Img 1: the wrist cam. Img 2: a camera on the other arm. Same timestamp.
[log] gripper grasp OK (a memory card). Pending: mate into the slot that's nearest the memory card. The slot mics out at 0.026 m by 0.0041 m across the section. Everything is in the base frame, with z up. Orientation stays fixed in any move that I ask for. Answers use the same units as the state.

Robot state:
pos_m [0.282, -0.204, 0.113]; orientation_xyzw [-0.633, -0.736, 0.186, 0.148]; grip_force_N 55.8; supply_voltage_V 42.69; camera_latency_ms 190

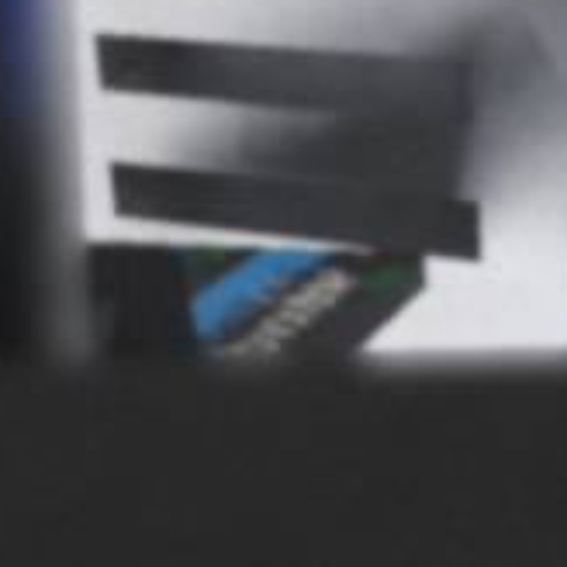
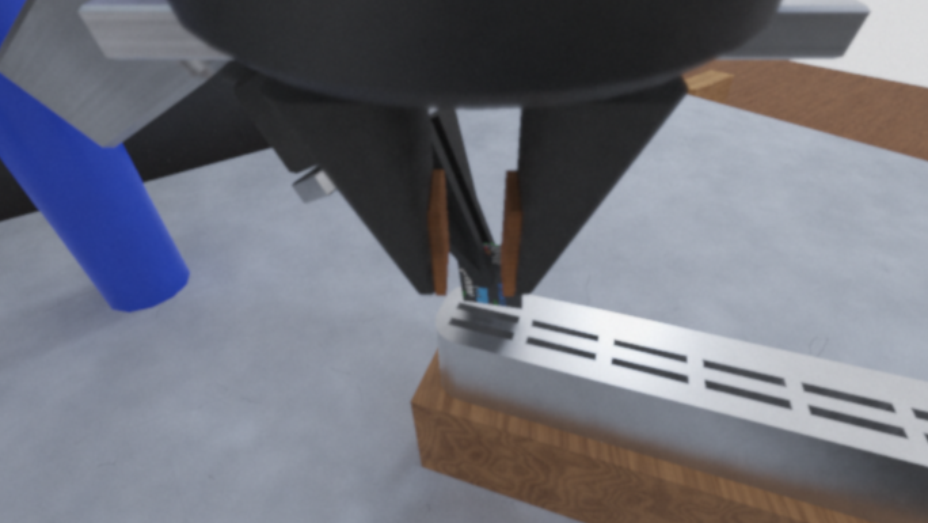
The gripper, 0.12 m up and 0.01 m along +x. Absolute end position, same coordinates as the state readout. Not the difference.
[0.292, -0.204, 0.233]
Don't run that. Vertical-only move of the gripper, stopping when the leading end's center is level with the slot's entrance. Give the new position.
[0.282, -0.204, 0.110]
